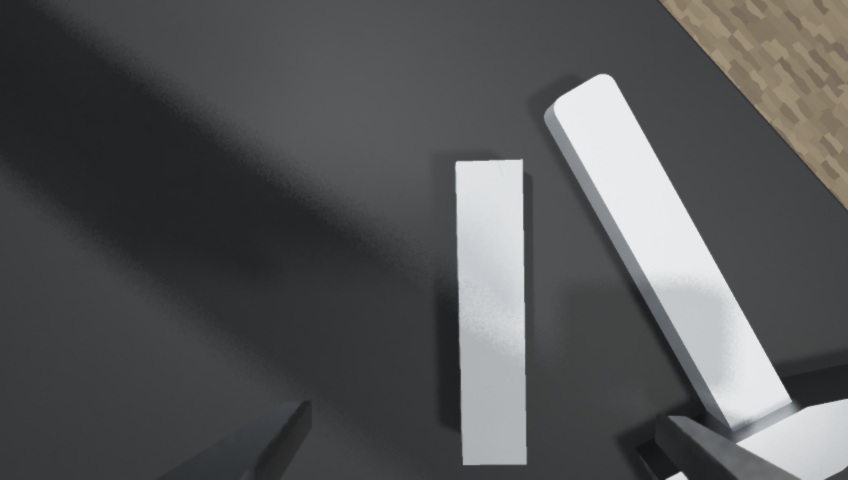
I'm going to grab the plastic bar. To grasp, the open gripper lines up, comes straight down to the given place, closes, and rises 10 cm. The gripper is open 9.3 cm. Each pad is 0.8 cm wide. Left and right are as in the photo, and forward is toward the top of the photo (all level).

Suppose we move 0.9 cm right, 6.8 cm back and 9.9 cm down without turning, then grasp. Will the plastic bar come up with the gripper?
No.

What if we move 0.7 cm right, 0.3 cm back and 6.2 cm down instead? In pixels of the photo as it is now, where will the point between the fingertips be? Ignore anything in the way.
(488, 362)

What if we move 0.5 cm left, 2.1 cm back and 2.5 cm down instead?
(459, 450)
